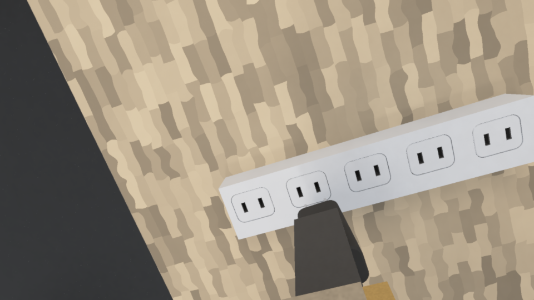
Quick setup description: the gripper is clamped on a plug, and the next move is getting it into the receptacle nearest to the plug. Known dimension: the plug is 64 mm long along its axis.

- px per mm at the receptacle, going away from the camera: 1.3
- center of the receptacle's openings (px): (308, 189)
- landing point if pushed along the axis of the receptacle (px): (313, 193)
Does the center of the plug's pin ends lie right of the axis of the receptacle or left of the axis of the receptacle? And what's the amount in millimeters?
2.7 mm right
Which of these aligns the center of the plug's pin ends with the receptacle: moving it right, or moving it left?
left
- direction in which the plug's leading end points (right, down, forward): [0.04, -0.23, 0.97]
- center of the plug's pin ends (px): (316, 205)
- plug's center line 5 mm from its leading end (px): (317, 208)
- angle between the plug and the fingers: 5°
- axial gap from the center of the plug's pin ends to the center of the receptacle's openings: 18.5 mm
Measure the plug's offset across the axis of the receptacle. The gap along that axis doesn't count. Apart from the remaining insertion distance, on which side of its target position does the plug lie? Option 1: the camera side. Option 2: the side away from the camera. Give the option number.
2
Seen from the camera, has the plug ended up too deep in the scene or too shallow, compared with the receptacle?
Too deep
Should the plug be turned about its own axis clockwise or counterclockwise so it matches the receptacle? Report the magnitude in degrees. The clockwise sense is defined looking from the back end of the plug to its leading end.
2° clockwise
